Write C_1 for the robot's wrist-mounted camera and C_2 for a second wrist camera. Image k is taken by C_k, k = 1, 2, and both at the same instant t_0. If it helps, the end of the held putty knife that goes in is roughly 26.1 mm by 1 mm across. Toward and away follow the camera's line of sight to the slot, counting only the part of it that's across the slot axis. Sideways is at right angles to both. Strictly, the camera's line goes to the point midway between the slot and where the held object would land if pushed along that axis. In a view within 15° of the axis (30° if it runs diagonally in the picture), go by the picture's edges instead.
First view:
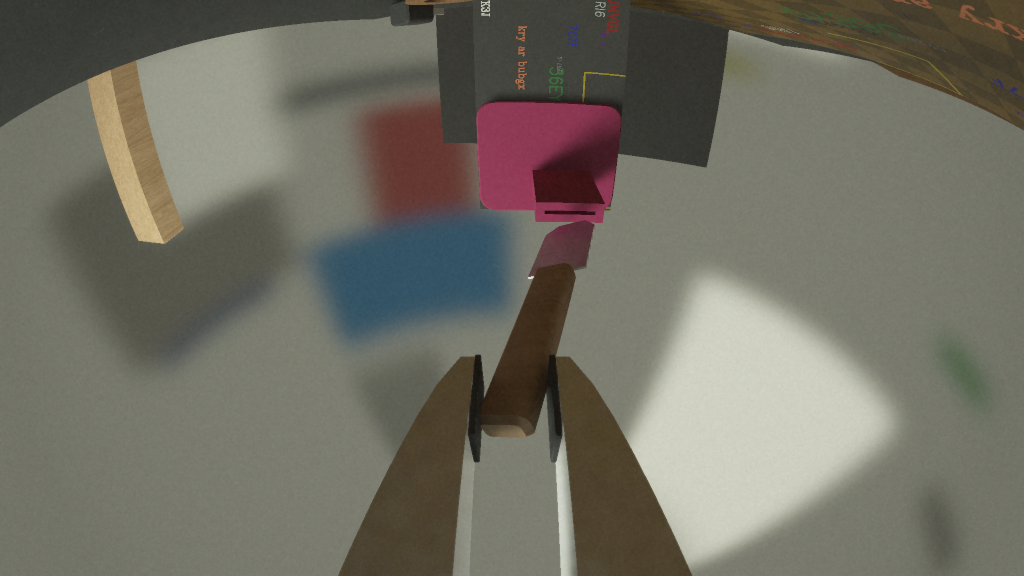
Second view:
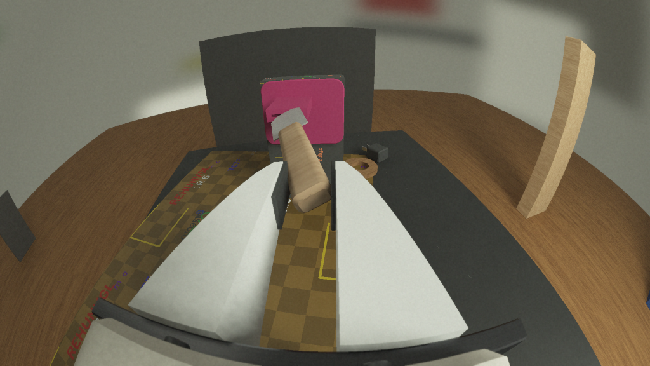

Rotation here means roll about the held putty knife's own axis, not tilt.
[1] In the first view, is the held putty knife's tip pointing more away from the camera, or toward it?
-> away
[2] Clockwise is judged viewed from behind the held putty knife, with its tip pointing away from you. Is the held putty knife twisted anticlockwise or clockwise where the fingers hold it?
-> anticlockwise
